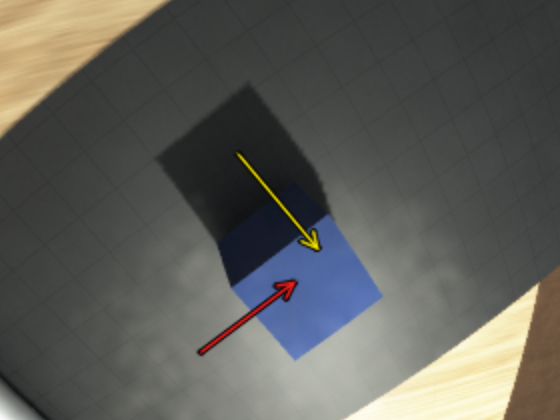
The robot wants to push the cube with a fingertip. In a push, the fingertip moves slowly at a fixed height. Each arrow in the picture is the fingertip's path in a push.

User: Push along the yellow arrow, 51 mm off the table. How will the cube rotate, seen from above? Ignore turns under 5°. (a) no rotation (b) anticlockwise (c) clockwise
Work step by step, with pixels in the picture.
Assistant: The push goes from (238, 153) to (317, 248).
In the picture, it goes mostly down.
The center of mass is at (296, 268). Projected to the push's height, it's at (306, 285).
The push's line passes right of the center of mass.
Pushing down, right of the center of mass, turns it clockwise.
Answer: c
